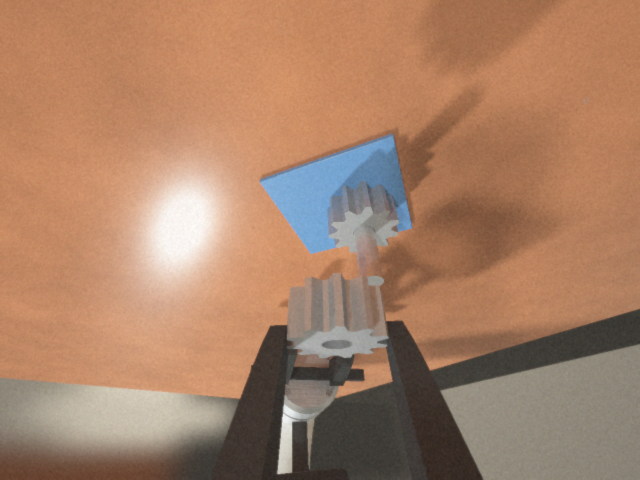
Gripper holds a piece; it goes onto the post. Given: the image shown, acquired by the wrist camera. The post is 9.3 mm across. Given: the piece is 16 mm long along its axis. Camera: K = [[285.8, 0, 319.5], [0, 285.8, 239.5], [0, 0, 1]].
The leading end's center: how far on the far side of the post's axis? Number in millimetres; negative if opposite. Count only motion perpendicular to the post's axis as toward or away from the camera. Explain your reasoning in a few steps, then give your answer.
Leading end at [334, 296], post at [372, 282]
Gap along the axis ≈ 11.0 mm
Pushed straight on, it lands at [332, 269]
Its miss has a component of 16.8 px closer to the camera
Scale that way ≈ 1.36 px/mm
Offset = 16.8 / 1.36 = 12.4 mm
Answer: -12.4
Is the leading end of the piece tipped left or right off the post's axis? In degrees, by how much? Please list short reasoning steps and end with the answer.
Leading end at [334, 296]
10 mm back along its center line: [336, 324]
If it were straight, that would be at [336, 324]
The difference has a component of 0.6 px left
At about 3.08 px/mm, that's 0.6 / 3.08 = 0.2 mm
Its back end leans asin(0.2 / 10) = 1° that way, so its leading end points right
Answer: right, 1°
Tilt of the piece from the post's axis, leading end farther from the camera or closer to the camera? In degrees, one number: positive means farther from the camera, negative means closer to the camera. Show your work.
Leading end at [334, 296]
10 mm back along its center line: [336, 324]
If it were straight, that would be at [336, 324]
The difference has a component of 0.4 px farther from the camera
At about 1.24 px/mm, that's 0.4 / 1.24 = 0.3 mm
Its back end leans asin(0.3 / 10) = 2° that way, so its leading end points closer to the camera
Answer: -2
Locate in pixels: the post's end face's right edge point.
[384, 280]
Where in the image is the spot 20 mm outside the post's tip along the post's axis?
[380, 331]
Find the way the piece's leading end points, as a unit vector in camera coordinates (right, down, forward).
[-0.02, -0.80, 0.60]
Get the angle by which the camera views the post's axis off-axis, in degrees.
61°
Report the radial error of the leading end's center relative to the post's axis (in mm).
19.0 mm
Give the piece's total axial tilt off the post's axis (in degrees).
2°
